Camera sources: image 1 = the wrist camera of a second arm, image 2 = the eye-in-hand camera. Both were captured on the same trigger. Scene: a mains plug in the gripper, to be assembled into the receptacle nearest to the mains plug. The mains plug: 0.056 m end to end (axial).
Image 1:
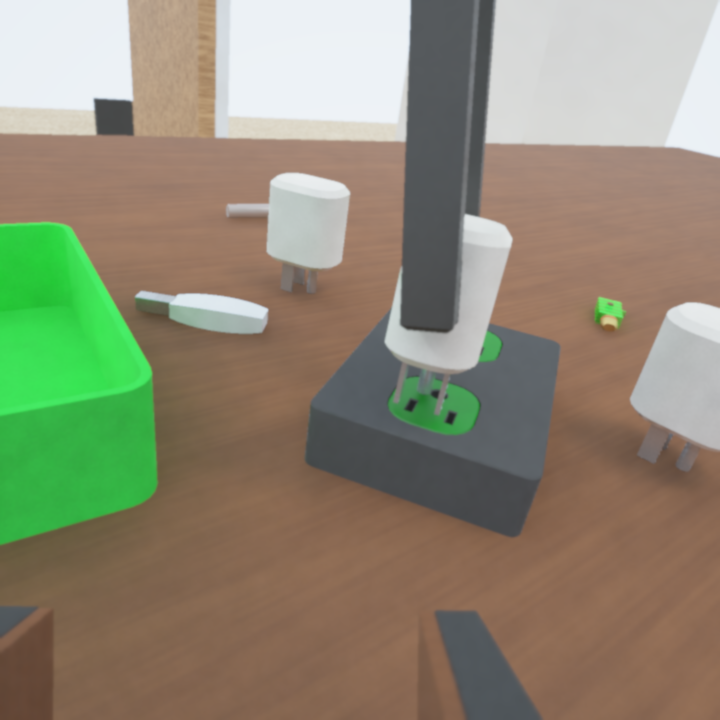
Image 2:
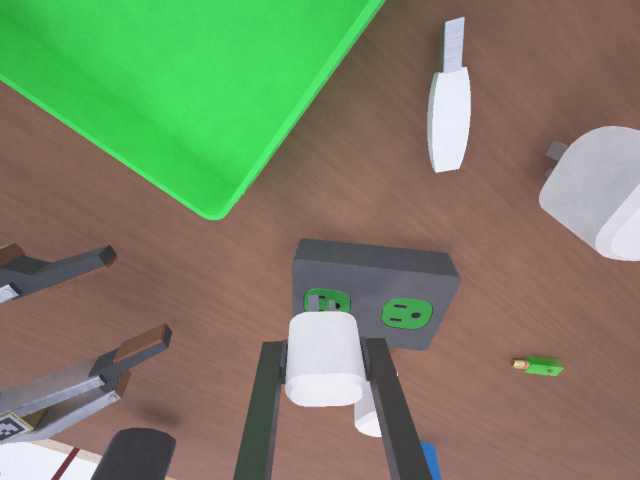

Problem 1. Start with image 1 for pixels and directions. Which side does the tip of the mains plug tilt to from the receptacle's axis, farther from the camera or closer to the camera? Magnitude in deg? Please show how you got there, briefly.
Tip at (420, 399)
50 mm back along its center line: (460, 241)
If it were straight, that would be at (454, 245)
The difference has a component of 7.1 px farther from the camera
At about 1.07 px/mm, that's 7.1 / 1.07 = 6.6 mm
Its back end leans asin(6.6 / 50) = 8° that way, so its tip points closer to the camera
=> closer, 8 degrees
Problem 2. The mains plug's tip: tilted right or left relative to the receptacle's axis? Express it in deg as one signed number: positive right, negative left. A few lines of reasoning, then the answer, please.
Tip at (420, 399)
50 mm back along its center line: (460, 241)
If it were straight, that would be at (454, 245)
The difference has a component of 4.5 px right
At about 3.67 px/mm, that's 4.5 / 3.67 = 1.2 mm
Its back end leans asin(1.2 / 50) = 1° that way, so its tip points left
=> -1
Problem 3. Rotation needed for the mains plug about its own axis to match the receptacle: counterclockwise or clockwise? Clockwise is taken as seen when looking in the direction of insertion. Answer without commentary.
clockwise
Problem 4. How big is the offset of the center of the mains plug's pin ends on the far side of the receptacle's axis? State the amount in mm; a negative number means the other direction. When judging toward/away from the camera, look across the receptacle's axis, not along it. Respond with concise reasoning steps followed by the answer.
Image 1: tip at (420, 399), receptacle at (434, 403)
Image 2: tip at (321, 302), receptacle at (326, 305)
Let g be the gap along the axis, d the offset away from image 1's camera, and s the offset to the right in image 1
s ≈ -4.7 mm
In image 1 it looks 0.1 mm out along the axis: 0.85 g + 0.53 d + 0.01 s = 0.1
In image 2 it looks -3.3 mm across the axis (right is positive): 0.99 d + 0.14 s = -3.3
Solving: g = 1.8 mm, d = -2.7 mm
=> -2.7
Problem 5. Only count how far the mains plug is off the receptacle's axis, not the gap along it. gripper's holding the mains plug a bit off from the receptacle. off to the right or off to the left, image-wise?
to the left
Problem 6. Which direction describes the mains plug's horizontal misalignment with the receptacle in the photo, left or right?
Left
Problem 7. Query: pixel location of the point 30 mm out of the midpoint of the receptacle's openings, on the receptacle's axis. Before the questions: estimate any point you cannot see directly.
(454, 317)
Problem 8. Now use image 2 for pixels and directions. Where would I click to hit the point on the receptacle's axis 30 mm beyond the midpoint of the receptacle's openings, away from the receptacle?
(322, 346)
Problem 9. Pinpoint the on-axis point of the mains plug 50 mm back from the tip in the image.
(325, 382)
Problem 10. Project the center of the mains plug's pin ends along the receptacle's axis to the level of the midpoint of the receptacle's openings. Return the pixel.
(322, 299)
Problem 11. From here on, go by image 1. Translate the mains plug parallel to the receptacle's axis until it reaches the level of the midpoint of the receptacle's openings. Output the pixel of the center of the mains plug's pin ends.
(419, 404)
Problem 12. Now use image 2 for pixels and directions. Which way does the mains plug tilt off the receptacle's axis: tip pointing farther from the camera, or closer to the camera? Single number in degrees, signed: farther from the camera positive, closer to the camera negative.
0
